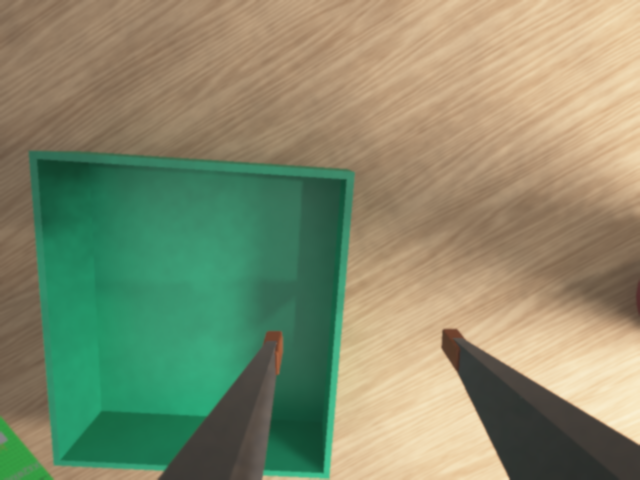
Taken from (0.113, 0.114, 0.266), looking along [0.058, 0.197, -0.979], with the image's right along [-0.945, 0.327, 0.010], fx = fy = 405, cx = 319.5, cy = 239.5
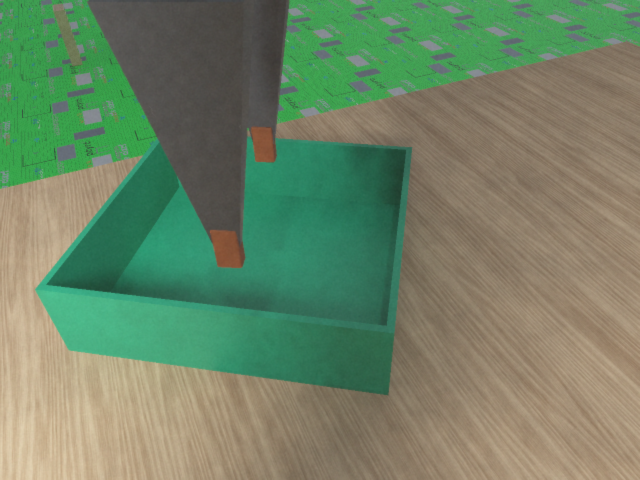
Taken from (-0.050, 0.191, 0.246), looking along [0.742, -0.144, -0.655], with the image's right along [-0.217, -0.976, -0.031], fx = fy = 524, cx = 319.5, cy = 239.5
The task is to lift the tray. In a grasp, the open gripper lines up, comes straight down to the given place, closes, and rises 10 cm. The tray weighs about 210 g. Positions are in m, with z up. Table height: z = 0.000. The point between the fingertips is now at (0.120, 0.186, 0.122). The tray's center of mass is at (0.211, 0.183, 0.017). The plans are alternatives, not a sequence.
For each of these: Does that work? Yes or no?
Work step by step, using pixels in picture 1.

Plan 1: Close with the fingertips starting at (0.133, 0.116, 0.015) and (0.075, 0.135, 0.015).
Open fingertips: (286, 168) and (386, 166)
Their height above the table: 0.015 m
Way in: a finger hits the tray at (270, 174).
Answer: No

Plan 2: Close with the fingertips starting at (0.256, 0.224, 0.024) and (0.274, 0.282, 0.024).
Open fingertips: (165, 388) and (175, 468)
Their height above the table: 0.024 m
Way in: clear.
The fingers overlap it by 0.027 m from their tips.
Width at the pads: 0.003 m
Once gripped, the pads press on it about 5° from head-on.
Weight: about 210 g
Center of mass: (208, 307), 0.095 m horizontally from the middle of where it's gripped
The pads can hold that.
Answer: Yes

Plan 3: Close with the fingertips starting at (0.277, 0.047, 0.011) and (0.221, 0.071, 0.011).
Open fingertips: (24, 138) and (125, 146)
Their height above the table: 0.011 m
Way in: a finger hits the tray at (99, 155).
Answer: No
